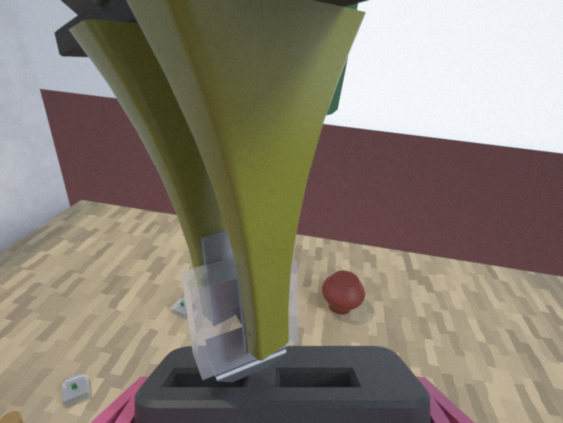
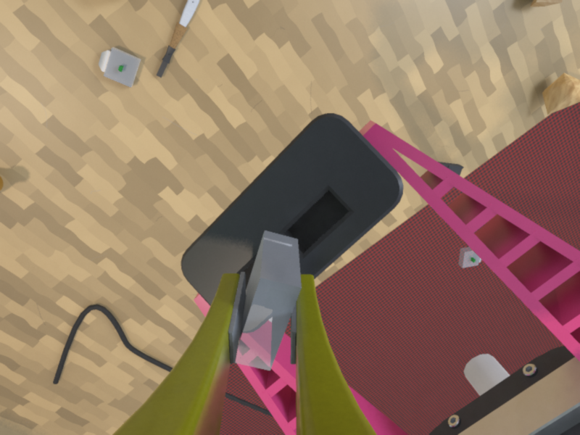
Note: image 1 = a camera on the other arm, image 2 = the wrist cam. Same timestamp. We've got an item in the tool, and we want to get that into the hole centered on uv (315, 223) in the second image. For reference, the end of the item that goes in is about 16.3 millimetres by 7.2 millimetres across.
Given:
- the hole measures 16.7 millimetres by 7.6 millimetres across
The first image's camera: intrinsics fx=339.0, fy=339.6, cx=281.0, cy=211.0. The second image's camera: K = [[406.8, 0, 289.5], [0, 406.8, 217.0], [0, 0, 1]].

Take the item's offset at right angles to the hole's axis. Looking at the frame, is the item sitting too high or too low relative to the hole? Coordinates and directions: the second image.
Too low
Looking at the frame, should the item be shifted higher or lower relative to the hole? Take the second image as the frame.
Higher
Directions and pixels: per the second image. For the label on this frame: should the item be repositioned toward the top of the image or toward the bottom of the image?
Top
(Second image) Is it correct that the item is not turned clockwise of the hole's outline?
Yes
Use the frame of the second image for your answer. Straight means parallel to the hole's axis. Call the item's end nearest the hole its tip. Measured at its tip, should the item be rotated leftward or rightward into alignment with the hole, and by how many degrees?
Rightward, 13.1°
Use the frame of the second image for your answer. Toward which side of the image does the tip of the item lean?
Left
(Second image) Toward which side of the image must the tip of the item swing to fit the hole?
Right
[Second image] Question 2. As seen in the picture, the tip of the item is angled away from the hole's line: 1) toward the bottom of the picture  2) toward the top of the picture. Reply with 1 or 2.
2
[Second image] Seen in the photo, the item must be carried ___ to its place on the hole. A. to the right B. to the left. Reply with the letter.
A
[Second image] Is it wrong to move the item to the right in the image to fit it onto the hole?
No
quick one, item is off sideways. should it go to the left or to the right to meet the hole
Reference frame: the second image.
to the right
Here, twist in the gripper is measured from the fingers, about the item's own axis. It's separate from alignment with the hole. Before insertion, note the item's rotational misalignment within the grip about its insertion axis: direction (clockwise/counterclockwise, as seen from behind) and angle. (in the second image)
Clockwise, 16.2°
